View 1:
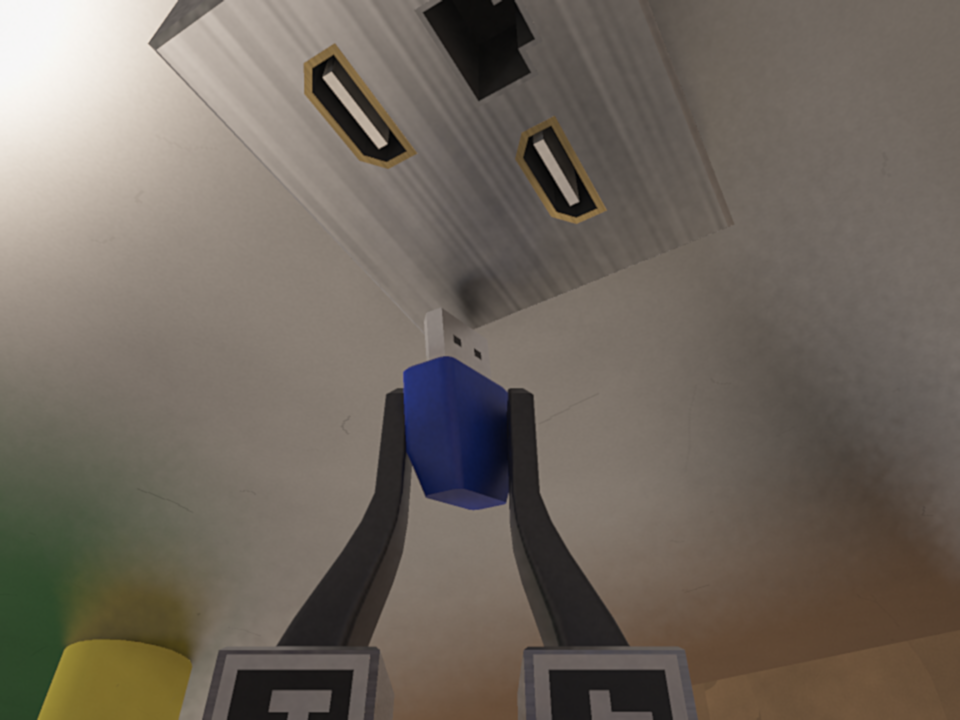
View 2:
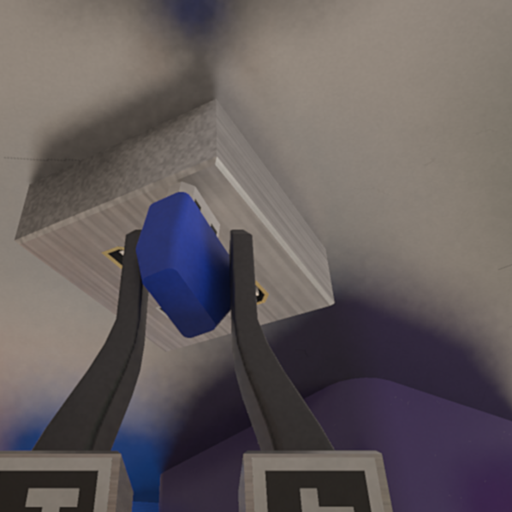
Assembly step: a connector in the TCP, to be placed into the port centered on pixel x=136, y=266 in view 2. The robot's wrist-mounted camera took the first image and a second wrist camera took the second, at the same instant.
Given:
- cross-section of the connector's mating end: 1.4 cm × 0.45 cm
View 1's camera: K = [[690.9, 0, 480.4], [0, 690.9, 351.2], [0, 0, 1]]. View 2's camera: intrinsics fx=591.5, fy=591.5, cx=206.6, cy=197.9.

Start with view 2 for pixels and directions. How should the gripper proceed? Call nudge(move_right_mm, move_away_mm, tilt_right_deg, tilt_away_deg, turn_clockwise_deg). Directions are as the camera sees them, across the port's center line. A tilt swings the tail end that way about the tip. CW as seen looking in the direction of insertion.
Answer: nudge(-12.3, 26.2, 7, 16, 0)
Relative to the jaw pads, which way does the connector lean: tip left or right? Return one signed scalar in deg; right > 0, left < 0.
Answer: 5
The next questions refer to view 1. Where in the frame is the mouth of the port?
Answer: (557, 177)
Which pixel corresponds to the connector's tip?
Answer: (453, 327)
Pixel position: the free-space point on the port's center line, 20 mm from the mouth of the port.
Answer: (570, 279)
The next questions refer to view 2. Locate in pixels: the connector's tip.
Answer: (197, 209)
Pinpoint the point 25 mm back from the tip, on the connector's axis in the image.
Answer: (181, 294)
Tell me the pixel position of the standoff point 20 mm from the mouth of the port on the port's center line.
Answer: (128, 345)
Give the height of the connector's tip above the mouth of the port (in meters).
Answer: 0.0039 m
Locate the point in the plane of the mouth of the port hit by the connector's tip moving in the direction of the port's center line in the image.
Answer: (198, 194)
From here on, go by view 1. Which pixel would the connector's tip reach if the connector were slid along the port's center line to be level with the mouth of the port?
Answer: (453, 309)
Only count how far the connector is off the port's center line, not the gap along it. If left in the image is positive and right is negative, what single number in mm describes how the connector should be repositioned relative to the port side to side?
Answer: -15.7 mm
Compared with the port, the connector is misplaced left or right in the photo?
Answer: Left
